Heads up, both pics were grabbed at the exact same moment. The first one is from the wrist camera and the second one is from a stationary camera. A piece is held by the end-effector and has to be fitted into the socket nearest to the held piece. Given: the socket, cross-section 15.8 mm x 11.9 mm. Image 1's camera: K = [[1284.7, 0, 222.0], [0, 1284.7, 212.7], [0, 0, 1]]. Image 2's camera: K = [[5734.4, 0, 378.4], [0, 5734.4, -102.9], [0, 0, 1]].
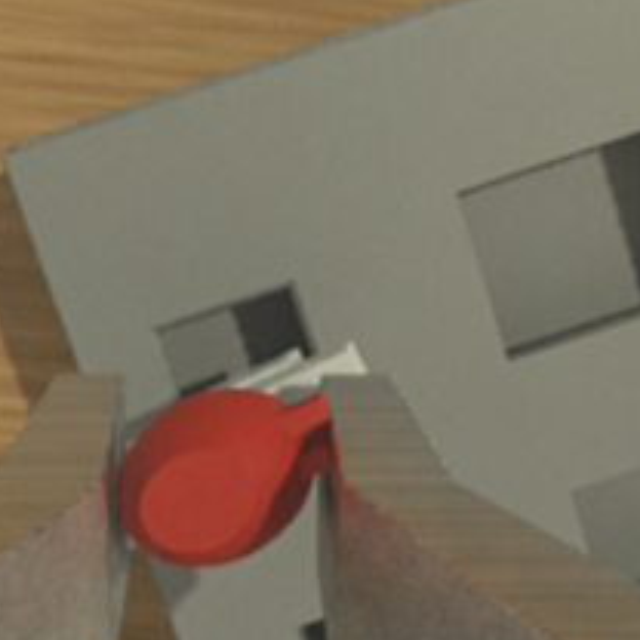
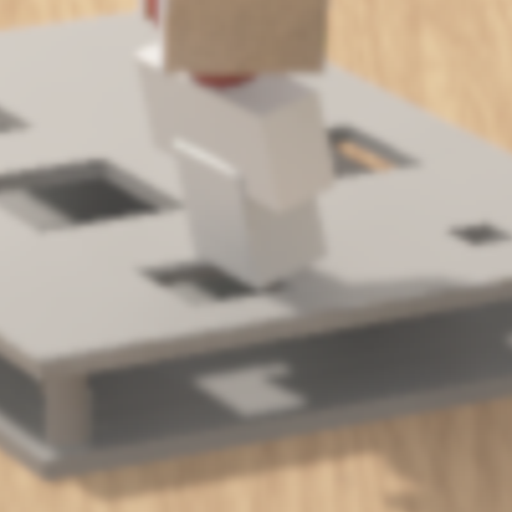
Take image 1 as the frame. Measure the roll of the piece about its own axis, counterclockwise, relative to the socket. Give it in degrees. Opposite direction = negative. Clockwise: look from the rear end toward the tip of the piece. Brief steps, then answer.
Across its tip, its midline runs from [242, 375] to [279, 453]
Matched to the socket, that would run from [248, 373] to [274, 455]
So it's rolled about 8° counterclockwise
Final answer: 8
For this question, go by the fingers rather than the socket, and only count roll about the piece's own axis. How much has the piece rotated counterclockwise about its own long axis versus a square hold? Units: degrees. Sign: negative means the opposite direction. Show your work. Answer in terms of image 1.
Across its tip, its midline runs from [242, 375] to [279, 453]
Square in the fingers, that would run from [261, 371] to [261, 457]
So it's rolled about 26° counterclockwise
Final answer: 26
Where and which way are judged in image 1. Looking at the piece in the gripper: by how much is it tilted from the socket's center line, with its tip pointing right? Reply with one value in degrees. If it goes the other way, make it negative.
8
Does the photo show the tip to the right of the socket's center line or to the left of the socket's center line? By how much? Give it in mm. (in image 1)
1.3 mm right
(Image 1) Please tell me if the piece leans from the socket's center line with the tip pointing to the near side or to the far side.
far side
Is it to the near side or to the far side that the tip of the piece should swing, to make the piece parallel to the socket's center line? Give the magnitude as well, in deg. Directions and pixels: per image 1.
11° to the near side
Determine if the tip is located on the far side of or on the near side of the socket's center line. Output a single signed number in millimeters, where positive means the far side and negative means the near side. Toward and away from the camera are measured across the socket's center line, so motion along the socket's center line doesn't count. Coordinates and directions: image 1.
6.2
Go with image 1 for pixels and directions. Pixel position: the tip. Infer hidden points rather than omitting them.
[261, 414]
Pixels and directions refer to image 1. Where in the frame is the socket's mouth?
[239, 359]
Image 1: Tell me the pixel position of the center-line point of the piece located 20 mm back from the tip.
[239, 444]
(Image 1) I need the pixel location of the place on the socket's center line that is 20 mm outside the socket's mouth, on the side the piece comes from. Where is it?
[248, 414]
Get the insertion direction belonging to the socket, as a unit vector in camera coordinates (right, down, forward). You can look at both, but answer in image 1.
[-0.03, -0.15, 0.99]
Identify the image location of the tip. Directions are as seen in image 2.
[261, 256]
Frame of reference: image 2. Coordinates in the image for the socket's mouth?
[214, 279]
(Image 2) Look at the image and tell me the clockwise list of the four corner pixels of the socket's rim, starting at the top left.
[140, 270], [232, 254], [289, 288], [196, 304]
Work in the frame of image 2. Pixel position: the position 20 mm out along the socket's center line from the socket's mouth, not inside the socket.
[209, 115]
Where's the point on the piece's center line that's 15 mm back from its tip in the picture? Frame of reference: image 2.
[239, 144]
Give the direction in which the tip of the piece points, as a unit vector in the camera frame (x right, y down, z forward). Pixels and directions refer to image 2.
[0.16, 0.90, 0.40]
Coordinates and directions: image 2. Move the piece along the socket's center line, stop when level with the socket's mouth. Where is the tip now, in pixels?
[261, 270]
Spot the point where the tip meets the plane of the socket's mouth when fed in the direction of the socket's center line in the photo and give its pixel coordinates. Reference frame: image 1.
[260, 409]
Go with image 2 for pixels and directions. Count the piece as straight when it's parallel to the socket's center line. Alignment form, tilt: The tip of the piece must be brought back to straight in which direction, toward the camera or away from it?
The tip must be brought back 10° toward the camera.
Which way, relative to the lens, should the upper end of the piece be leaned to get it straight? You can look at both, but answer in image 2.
Away from the lens
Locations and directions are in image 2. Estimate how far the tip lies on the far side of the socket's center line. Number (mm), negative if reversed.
3.0
